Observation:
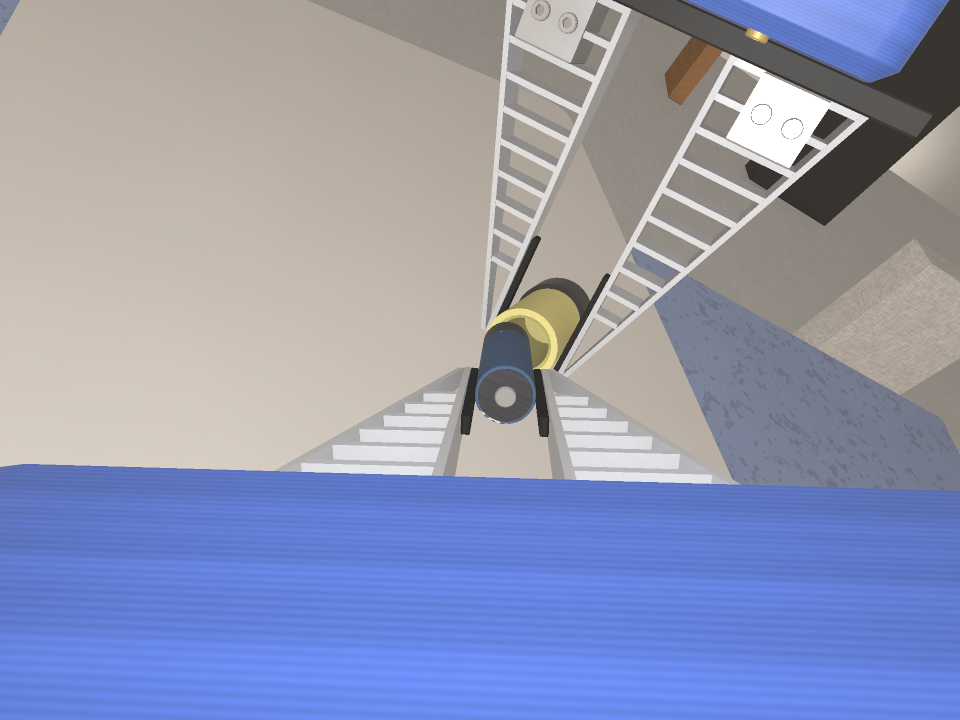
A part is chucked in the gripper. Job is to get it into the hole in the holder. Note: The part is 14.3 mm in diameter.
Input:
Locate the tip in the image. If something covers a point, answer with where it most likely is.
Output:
(506, 344)

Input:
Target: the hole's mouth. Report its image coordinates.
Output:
(521, 344)

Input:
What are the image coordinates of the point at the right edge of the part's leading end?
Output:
(529, 344)

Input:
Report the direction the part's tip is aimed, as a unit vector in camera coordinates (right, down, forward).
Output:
[0.05, -0.26, 0.96]

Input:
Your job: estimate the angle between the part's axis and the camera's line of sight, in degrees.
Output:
14 deg

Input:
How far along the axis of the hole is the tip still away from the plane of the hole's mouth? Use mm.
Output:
2.2 mm

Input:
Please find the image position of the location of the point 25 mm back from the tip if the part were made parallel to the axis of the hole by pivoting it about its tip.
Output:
(479, 367)

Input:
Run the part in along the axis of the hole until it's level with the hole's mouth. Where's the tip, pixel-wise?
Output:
(508, 342)

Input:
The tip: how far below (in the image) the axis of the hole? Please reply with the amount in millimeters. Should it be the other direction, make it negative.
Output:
-0.4

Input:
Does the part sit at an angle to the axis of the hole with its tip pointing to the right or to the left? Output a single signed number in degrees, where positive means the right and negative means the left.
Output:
-17

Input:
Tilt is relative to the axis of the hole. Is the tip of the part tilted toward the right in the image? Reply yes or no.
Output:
no
